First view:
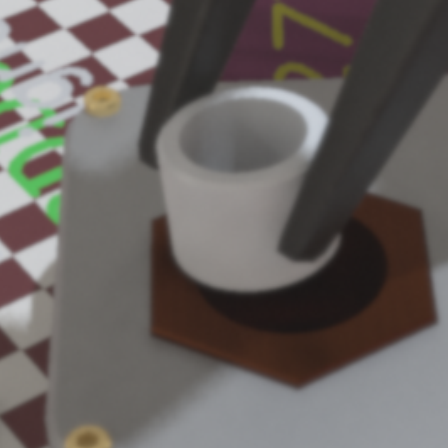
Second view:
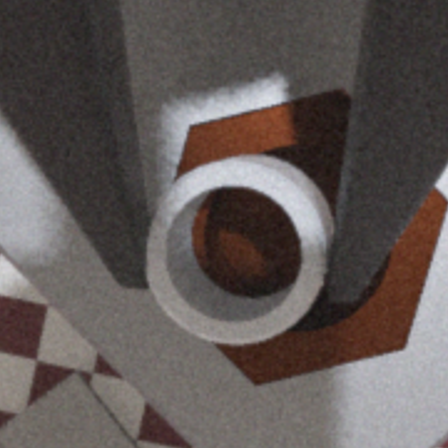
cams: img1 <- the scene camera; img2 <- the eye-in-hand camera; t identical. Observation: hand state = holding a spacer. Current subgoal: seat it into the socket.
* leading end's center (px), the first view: (256, 236)
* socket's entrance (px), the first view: (290, 265)
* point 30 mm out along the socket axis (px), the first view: (287, 79)
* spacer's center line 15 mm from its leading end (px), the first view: (244, 143)
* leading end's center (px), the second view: (252, 237)
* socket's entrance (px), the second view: (298, 239)
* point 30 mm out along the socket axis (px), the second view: (299, 271)
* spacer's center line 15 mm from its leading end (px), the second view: (235, 252)
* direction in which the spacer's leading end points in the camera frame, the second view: [0.07, -0.08, 0.99]
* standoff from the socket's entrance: 1.2 mm
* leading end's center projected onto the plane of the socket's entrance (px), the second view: (252, 236)
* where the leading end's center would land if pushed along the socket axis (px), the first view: (256, 243)

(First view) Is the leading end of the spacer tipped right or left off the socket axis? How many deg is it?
right, 4°

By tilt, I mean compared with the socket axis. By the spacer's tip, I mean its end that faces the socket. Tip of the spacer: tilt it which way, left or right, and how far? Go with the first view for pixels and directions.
4° to the left

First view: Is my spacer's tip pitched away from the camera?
No.

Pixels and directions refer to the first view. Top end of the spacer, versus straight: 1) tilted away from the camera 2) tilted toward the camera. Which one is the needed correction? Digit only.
2

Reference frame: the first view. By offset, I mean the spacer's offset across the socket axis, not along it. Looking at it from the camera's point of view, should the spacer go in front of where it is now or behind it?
front

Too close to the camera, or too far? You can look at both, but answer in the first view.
Too far.

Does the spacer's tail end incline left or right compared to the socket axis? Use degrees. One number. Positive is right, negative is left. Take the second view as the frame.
-6

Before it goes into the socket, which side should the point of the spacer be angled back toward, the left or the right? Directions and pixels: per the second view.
It should be angled back toward the left.

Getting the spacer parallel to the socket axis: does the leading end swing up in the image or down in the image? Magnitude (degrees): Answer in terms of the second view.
0°
